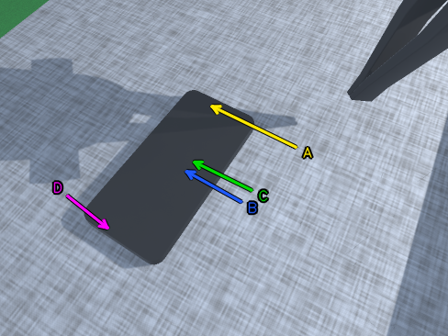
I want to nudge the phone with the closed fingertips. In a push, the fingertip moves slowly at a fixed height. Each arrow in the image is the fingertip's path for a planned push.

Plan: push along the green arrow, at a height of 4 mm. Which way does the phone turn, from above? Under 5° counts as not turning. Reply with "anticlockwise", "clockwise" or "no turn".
anticlockwise

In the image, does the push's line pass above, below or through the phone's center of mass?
Above it

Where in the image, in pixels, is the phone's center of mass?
(176, 166)

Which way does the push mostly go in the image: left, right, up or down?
left

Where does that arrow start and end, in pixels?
From (251, 190) to (194, 162)
